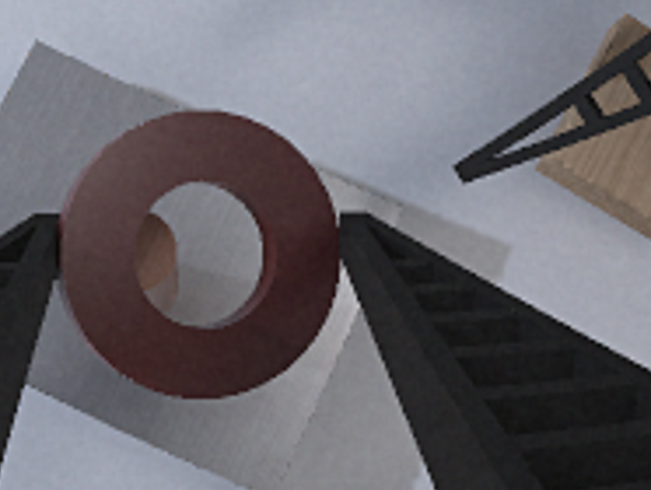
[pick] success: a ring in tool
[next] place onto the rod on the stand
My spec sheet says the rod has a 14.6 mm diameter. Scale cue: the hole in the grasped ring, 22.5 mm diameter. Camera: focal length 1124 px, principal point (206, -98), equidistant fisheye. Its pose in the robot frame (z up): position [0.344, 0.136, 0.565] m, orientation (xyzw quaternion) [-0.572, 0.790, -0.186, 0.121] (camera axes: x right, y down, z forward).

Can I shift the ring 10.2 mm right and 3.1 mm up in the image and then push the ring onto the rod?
Not yet. That move goes the wrong way. Swing the ring's rear end 17 degrees left and 8 degrees up in the image, pivoting on its leading end. Move the ring 10.2 mm left and 3.1 mm up in the image. Then slide it straight on.
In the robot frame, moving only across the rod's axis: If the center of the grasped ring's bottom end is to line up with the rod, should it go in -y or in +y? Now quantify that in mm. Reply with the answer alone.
8.7 mm +y
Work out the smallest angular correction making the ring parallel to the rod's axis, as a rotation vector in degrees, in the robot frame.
[-14, 13, 0]
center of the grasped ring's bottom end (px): (195, 254)
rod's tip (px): (134, 250)
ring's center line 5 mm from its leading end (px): (205, 254)
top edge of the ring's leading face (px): (201, 114)
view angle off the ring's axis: 18 degrees
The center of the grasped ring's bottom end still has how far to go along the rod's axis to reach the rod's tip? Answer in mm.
Hard to tell when looking along the axis: roughly 11 to 31 mm. A look from the side would settle it.
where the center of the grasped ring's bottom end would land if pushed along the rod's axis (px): (193, 268)
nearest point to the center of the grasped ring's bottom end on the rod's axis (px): (129, 234)
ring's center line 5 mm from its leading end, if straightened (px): (195, 250)
